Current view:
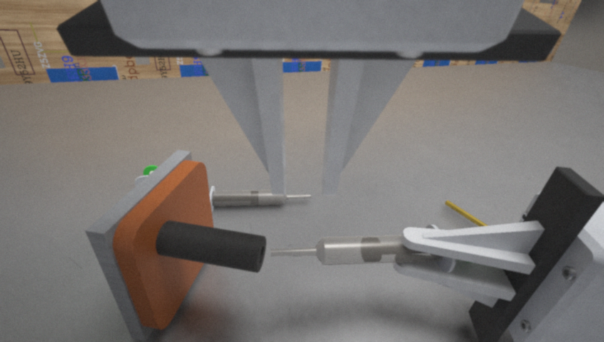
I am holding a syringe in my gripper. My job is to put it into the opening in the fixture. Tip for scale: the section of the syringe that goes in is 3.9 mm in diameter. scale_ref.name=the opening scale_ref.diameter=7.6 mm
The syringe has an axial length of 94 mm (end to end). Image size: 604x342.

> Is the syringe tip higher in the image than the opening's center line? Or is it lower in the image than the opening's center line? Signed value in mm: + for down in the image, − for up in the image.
-1.3
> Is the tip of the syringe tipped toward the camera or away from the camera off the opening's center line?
toward
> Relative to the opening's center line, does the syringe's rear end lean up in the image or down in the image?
up
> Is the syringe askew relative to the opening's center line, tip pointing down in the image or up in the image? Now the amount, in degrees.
down, 11°
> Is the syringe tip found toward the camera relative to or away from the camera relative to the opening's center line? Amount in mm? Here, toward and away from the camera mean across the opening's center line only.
Unclear from this view: probably between 4.0 mm toward and 6.0 mm away. A closer look or another angle would help.
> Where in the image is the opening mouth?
(261, 254)
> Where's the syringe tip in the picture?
(270, 252)
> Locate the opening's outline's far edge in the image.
(263, 254)
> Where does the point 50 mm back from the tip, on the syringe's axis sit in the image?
(379, 249)
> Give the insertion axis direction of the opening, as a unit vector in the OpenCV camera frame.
[-0.98, -0.14, 0.11]
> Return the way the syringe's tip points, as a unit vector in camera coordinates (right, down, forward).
[-0.99, 0.00, -0.14]
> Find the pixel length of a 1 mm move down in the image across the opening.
2.4
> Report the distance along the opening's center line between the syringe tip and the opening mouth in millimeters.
3.8 mm
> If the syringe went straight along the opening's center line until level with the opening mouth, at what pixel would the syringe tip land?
(261, 251)
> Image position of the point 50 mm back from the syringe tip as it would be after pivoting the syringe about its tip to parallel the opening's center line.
(387, 272)
